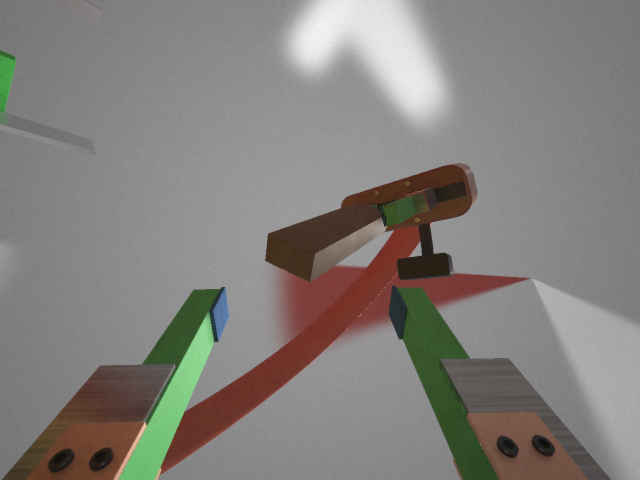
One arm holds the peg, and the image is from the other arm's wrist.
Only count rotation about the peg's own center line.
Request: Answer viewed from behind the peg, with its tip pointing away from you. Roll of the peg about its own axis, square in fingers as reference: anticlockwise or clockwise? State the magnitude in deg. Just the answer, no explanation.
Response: 31° anticlockwise
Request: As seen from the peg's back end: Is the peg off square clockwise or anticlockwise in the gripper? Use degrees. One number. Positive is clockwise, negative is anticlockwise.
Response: -31
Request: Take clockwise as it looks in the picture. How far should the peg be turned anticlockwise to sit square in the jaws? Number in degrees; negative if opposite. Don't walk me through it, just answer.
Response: +31
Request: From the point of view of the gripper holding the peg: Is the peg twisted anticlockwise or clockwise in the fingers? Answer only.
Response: Anticlockwise
